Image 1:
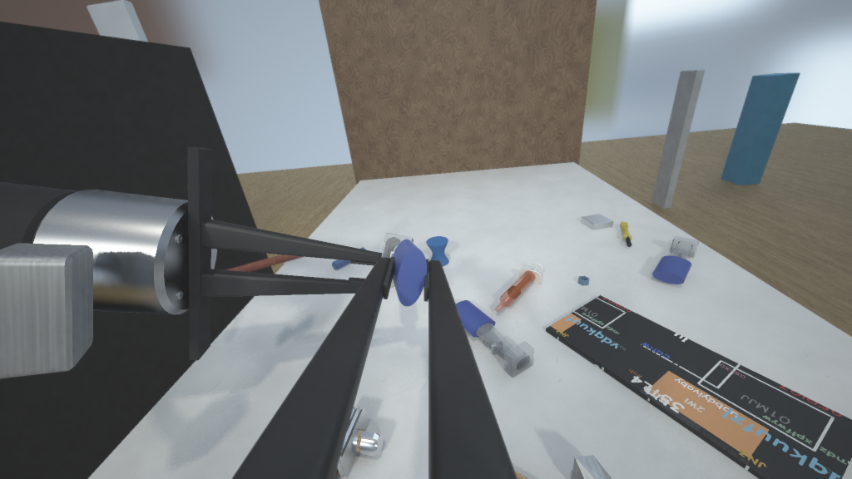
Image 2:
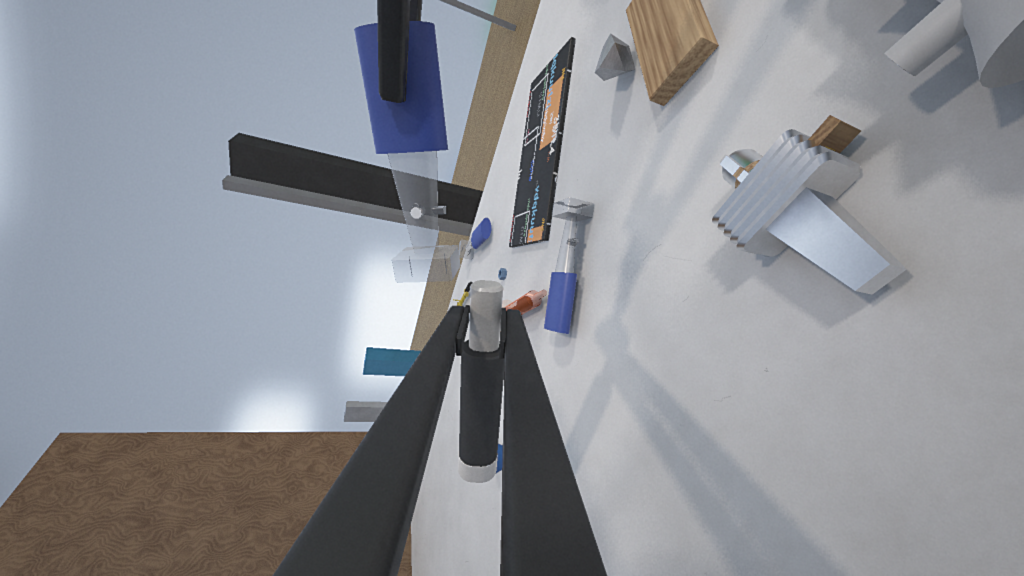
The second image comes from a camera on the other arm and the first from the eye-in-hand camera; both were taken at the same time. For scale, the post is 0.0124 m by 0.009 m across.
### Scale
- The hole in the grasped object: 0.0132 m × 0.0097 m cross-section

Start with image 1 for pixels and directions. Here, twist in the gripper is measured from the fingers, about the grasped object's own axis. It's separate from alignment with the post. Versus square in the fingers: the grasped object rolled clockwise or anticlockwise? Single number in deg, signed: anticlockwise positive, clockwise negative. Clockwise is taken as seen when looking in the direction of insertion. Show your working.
Across its leading end, its midline runs from (383, 247) to (409, 252)
Square in the fingers, that would run from (382, 249) to (409, 250)
So it's rolled about 8° clockwise
Answer: -8
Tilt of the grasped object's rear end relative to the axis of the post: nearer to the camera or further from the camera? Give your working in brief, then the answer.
Leading end at (396, 250)
50 mm back along its center line: (404, 264)
If it were straight, that would be at (394, 276)
The difference has a component of 12.0 px nearer to the camera
At about 1.91 px/mm, that's 12.0 / 1.91 = 6.3 mm
Its rear end leans asin(6.3 / 50) = 7° that way, so its leading end points further from the camera
Answer: Nearer
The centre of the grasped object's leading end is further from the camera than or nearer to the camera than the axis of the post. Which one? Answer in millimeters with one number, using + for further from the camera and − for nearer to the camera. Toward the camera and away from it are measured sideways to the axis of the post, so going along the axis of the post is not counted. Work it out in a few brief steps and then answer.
Image 1: leading end at (396, 250), post at (390, 280)
Image 2: leading end at (429, 274), post at (487, 284)
Let g be the gap along the axis, d the offset away from image 1's camera, and s the offset to the right in image 1
s ≈ 2.4 mm
In image 1 it looks -19.6 mm out along the axis: 0.35 g + 0.94 d - 0.01 s = -19.6
In image 2 it looks 2.6 mm out along the axis: 0.9 g + 0.01 d + 0.43 s = 2.6
Solving: g = 2.0 mm, d = -21.6 mm
Answer: -21.6
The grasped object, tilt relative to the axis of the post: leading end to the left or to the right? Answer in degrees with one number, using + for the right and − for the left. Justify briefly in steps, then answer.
Leading end at (396, 250)
50 mm back along its center line: (404, 264)
If it were straight, that would be at (394, 276)
The difference has a component of 8.7 px to the right
At about 2.02 px/mm, that's 8.7 / 2.02 = 4.3 mm
Its rear end leans asin(4.3 / 50) = 5° that way, so its leading end points to the left
Answer: -5
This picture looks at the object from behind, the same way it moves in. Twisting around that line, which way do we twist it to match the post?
Counterclockwise.
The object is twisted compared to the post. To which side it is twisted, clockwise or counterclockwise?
Clockwise
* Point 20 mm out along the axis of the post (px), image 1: (389, 291)
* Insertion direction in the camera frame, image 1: [-0.08, -0.23, 0.97]
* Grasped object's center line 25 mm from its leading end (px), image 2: (419, 206)
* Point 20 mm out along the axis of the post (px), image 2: (489, 233)
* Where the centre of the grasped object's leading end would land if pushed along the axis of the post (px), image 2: (429, 279)
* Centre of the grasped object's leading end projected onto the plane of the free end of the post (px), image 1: (396, 249)
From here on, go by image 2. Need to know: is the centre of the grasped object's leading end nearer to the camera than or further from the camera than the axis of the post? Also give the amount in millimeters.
Further, 3.7 mm
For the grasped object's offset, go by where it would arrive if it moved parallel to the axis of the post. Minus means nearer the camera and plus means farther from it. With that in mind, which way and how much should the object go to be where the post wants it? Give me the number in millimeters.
-3.7 mm
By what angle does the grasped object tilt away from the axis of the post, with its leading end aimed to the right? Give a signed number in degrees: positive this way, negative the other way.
7
